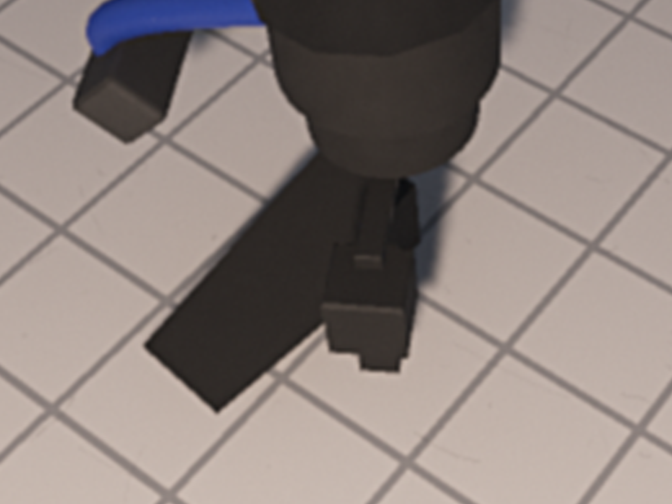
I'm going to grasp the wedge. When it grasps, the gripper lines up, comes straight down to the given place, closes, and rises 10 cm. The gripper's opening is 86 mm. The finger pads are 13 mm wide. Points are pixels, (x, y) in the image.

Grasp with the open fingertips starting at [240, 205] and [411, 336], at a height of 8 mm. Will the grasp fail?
No
